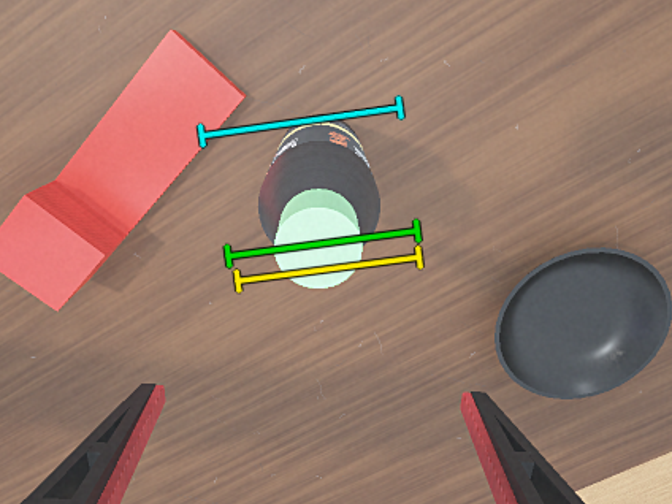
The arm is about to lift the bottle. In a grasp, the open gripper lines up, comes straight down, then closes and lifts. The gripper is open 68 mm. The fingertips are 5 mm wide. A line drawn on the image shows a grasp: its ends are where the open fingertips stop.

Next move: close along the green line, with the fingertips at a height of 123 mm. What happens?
It's held firmly, and lifts cleanly.
